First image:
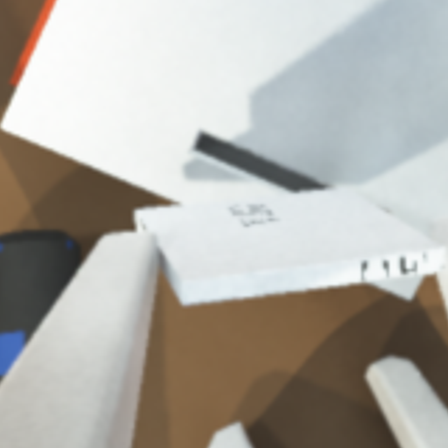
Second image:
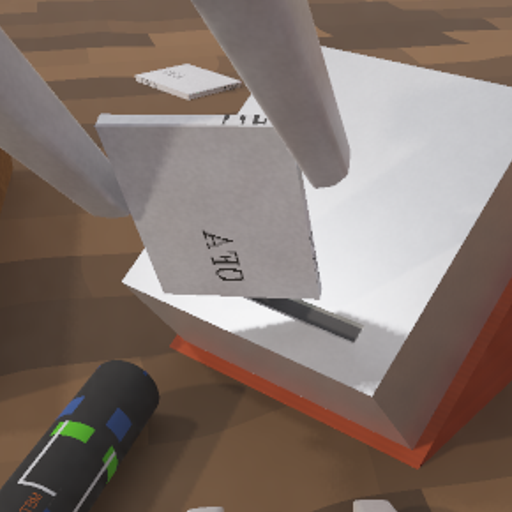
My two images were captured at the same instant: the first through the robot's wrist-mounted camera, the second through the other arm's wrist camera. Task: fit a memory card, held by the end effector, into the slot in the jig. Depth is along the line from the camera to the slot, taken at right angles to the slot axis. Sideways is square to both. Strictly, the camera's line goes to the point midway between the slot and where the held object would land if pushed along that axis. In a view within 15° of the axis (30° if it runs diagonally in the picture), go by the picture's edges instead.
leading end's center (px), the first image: [243, 207]
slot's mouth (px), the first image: [292, 183]
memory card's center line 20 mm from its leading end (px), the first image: [286, 246]
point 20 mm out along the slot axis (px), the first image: [297, 252]
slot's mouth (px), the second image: [293, 307]
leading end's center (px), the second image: [242, 292]
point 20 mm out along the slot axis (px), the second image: [236, 235]
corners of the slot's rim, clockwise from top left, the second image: [239, 277], [360, 327], [352, 341], [230, 289]
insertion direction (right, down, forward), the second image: [0.33, 0.42, 0.84]
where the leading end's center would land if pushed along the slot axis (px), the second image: [259, 312]
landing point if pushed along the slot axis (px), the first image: [244, 187]
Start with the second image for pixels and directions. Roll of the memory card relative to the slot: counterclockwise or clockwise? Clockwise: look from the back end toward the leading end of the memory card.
counterclockwise
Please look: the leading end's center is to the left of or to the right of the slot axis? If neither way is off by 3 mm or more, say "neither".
left
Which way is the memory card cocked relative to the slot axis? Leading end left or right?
left
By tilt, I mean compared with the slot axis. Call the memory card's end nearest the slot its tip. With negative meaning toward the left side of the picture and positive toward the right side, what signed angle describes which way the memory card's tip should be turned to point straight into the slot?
+16°
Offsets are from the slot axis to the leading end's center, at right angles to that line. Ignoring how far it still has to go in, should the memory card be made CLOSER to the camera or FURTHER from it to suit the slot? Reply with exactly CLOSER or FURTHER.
CLOSER
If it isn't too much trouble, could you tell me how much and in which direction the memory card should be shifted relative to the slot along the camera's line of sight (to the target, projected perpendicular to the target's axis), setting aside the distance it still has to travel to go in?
3.4 mm toward the camera
